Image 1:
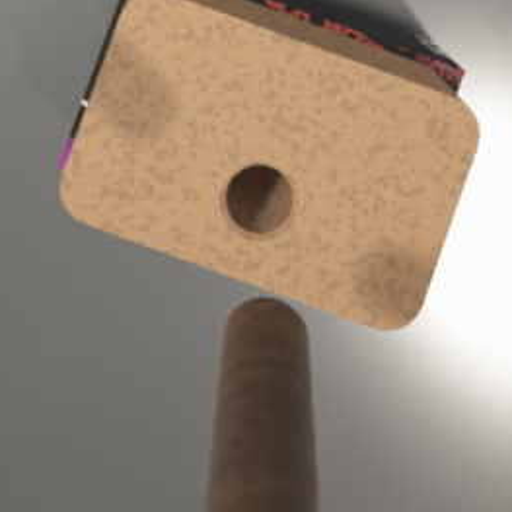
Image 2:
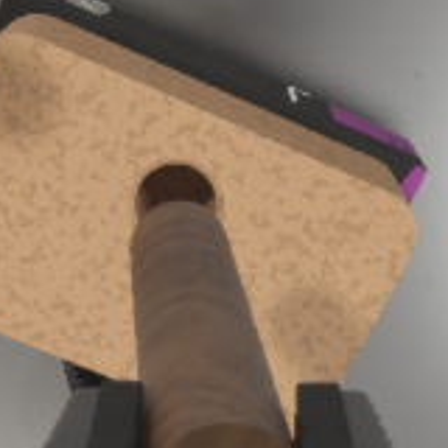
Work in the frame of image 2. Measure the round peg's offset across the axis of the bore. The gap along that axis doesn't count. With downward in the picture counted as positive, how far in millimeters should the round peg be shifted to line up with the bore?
+6.8 mm

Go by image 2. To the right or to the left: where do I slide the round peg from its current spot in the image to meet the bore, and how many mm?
To the left, 3.0 mm

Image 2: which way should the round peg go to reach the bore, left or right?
left

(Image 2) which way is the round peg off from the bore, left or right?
right

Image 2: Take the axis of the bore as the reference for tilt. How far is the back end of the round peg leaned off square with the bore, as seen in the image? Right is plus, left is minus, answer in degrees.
5.4°

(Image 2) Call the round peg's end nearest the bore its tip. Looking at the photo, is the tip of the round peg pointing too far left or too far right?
It's pointing too far left.
